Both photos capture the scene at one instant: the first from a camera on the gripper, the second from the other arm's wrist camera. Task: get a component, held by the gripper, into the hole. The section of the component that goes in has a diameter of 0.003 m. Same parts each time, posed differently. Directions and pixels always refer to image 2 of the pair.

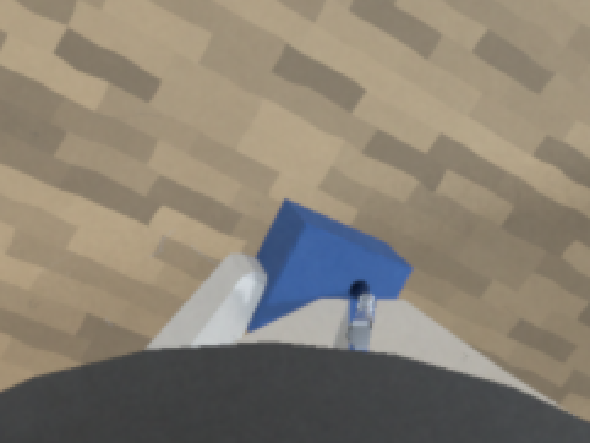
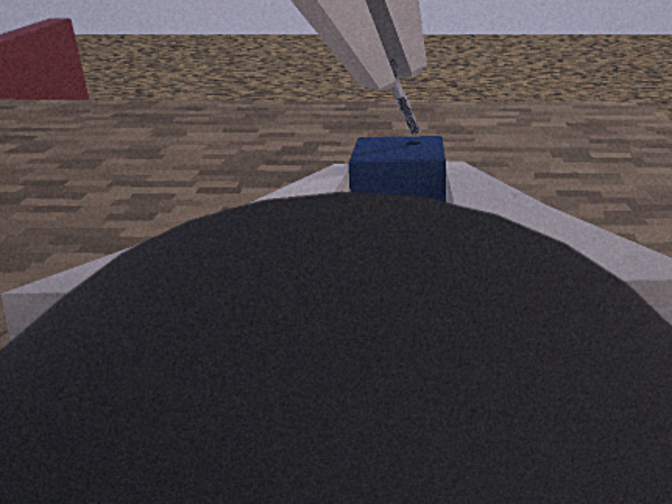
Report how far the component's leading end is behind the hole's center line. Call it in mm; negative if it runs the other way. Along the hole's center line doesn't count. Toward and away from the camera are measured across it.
-1
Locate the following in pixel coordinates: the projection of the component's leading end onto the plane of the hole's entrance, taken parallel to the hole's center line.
(416, 143)
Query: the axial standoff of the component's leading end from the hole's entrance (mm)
3

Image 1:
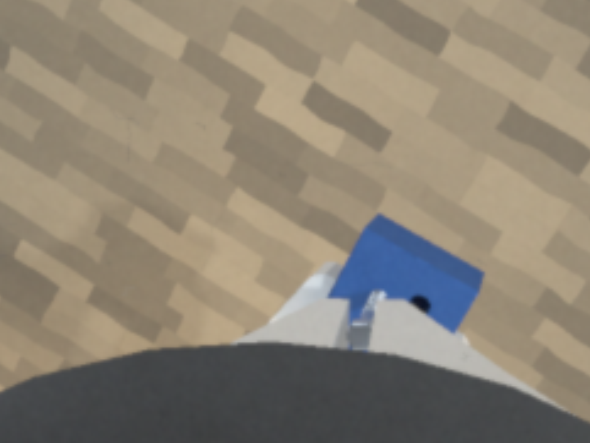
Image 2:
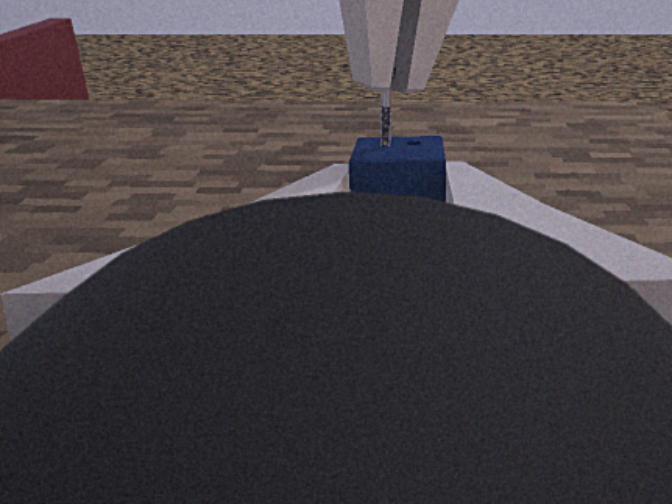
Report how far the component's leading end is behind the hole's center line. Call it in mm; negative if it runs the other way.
-2
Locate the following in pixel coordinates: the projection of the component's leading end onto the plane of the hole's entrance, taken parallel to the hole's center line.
(385, 146)
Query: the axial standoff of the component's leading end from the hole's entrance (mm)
0

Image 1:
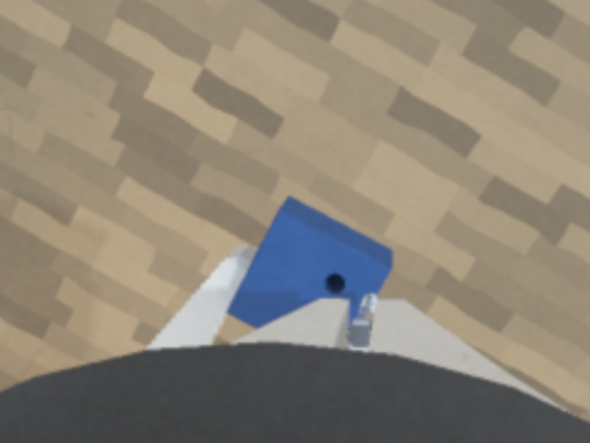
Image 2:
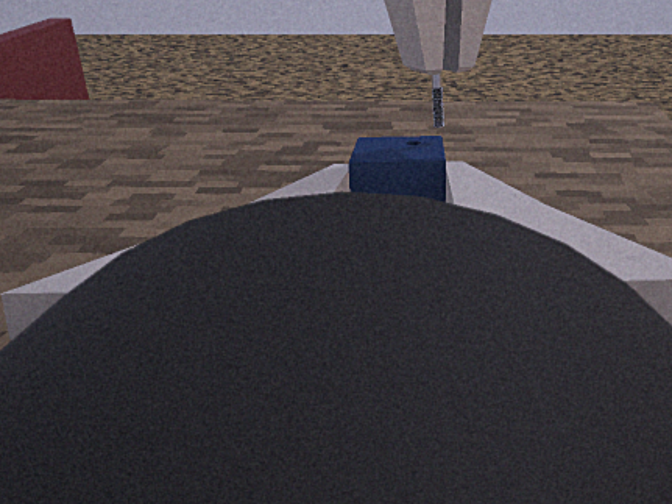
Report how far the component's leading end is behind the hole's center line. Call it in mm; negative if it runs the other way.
2
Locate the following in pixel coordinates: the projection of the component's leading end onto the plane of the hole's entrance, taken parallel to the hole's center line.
(439, 141)
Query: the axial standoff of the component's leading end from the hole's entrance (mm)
4

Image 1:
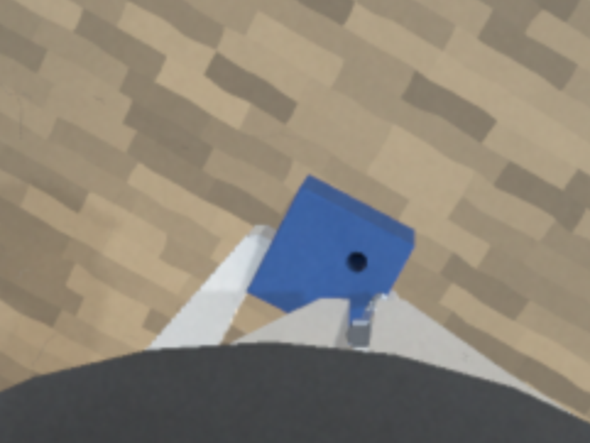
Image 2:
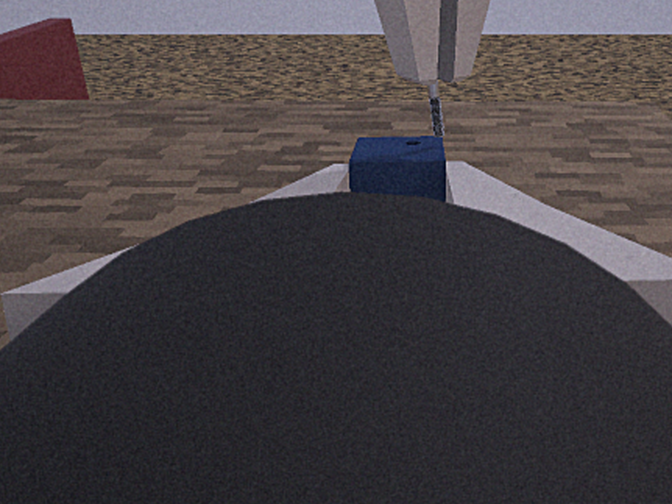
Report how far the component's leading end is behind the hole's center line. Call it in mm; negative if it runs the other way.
-4
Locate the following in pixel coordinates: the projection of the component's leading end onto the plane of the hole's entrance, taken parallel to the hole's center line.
(439, 146)
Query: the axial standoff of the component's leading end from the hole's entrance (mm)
3

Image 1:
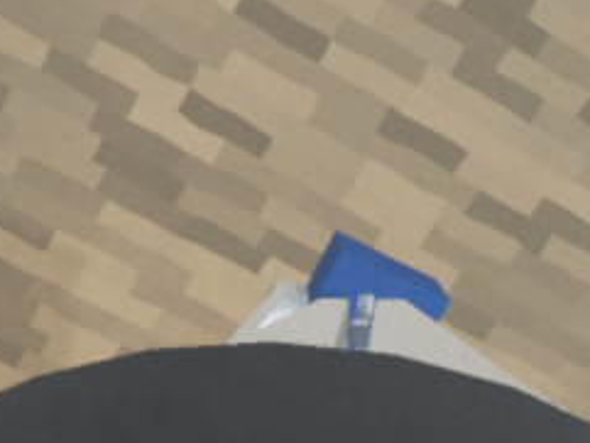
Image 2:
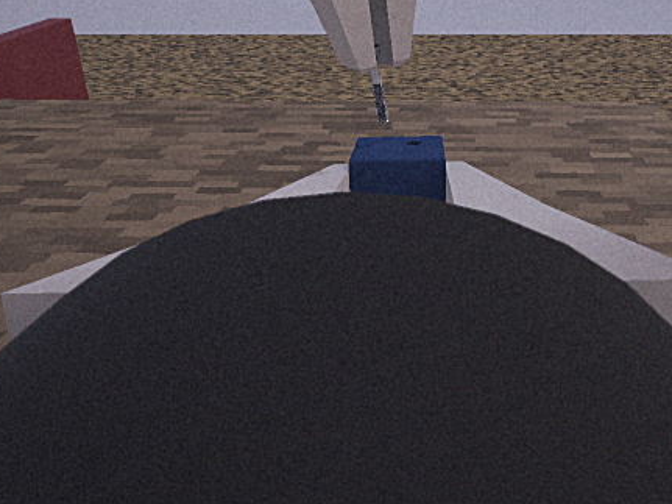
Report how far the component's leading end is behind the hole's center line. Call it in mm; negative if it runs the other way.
2
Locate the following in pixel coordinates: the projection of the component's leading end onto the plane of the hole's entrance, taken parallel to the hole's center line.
(384, 141)
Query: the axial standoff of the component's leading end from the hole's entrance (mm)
6

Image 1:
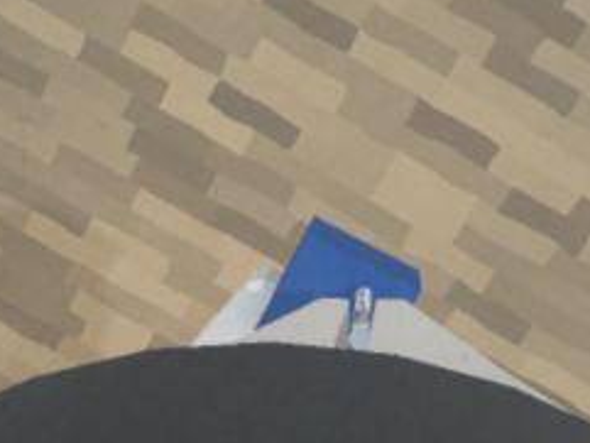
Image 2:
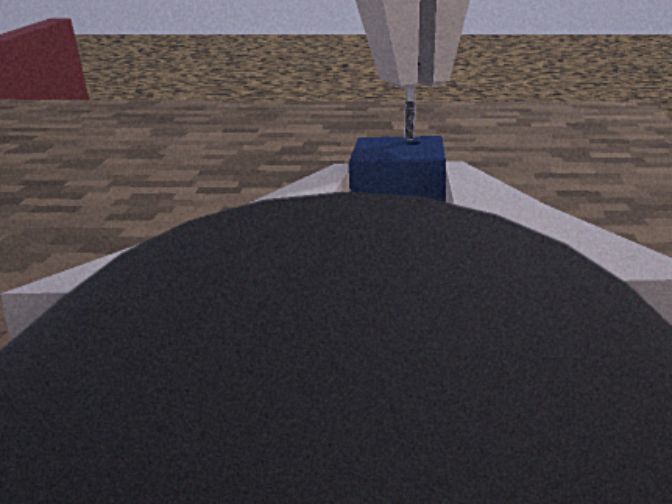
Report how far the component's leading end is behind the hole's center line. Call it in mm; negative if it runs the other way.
2
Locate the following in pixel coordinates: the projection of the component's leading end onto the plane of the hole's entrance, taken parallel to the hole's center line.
(409, 140)
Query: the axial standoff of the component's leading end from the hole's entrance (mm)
1
